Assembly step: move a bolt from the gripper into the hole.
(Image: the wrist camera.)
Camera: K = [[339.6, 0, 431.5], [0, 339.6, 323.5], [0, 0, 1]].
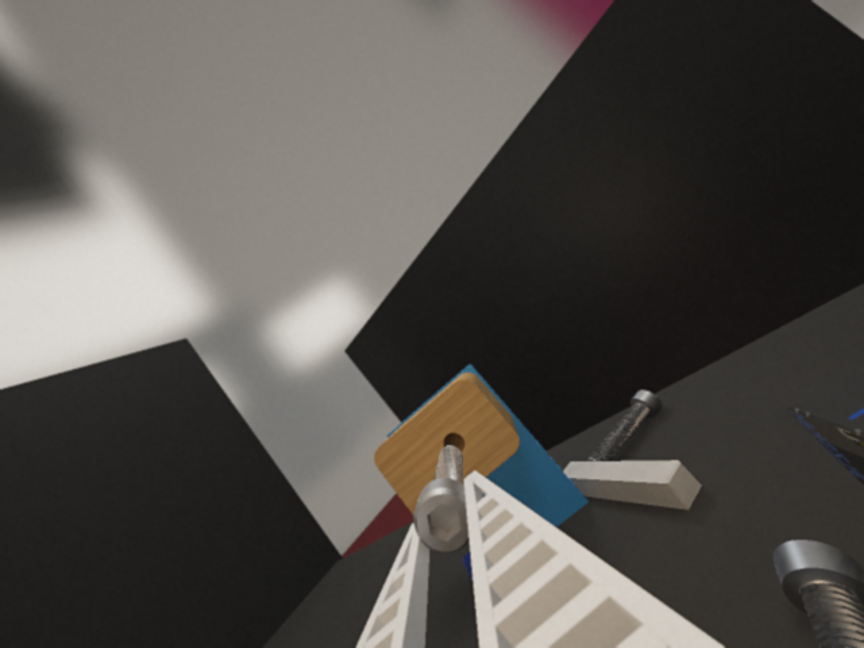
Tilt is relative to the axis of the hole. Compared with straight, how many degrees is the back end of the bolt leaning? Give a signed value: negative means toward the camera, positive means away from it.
-4.9°
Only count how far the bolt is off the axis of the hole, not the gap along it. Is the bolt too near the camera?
Yes
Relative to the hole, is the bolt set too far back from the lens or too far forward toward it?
Too far forward toward the lens, 1 mm.
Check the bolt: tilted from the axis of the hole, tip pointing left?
Yes
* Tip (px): [451, 457]
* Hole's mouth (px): [454, 443]
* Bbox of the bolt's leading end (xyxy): [439, 445, 462, 469]
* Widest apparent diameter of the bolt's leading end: 24 px
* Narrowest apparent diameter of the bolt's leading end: 23 px
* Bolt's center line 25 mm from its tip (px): [449, 472]
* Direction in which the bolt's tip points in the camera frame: [0.09, 0.12, 0.99]
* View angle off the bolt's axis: 14.7 degrees
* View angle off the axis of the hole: 17.2 degrees
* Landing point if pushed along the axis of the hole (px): [456, 442]
